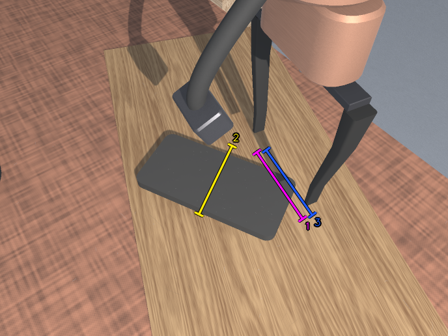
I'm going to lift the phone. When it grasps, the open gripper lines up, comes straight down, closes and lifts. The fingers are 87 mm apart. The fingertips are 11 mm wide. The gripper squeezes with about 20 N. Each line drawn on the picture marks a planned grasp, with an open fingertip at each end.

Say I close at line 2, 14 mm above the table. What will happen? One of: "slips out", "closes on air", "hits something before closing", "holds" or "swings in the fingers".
closes on air
